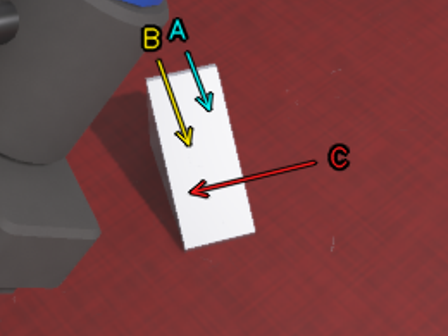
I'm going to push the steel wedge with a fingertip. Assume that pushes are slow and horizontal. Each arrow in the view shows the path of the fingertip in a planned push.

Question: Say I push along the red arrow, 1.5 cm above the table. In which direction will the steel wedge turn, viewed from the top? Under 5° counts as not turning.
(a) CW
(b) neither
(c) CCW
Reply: a

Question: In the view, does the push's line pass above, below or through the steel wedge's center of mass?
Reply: Below it

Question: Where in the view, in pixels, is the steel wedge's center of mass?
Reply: [194, 151]

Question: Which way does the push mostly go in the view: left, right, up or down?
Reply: left

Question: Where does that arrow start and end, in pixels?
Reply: From [314, 162] to [191, 192]
